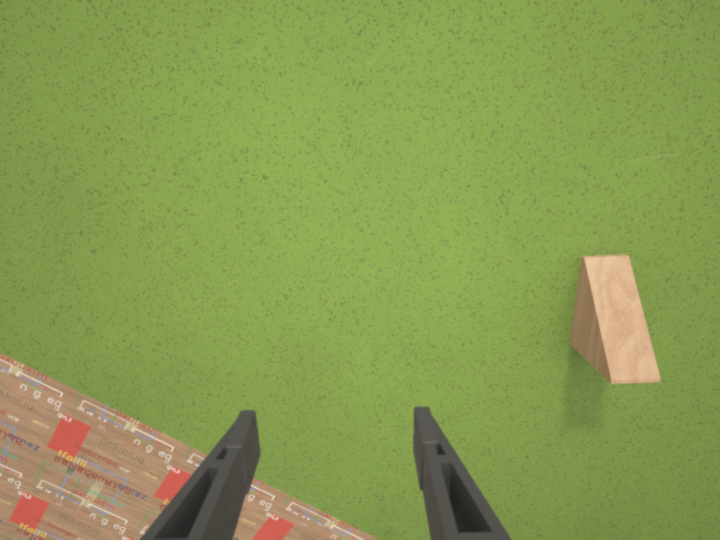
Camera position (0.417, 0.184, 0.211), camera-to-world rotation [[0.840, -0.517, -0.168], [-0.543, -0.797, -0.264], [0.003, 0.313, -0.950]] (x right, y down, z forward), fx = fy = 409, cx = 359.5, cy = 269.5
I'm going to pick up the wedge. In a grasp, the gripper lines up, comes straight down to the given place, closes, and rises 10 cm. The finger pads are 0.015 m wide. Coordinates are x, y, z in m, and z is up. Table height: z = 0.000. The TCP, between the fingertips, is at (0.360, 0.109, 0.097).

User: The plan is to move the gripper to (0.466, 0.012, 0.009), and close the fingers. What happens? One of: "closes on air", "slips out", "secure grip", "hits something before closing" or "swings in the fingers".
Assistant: secure grip

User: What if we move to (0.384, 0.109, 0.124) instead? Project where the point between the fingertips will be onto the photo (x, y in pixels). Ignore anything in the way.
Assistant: (408, 458)

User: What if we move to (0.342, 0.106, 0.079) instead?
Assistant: (305, 423)

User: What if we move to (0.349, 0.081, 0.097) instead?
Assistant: (355, 497)

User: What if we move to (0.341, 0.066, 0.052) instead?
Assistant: (357, 445)

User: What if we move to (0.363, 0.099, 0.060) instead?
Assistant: (360, 383)

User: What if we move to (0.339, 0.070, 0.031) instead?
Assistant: (352, 413)
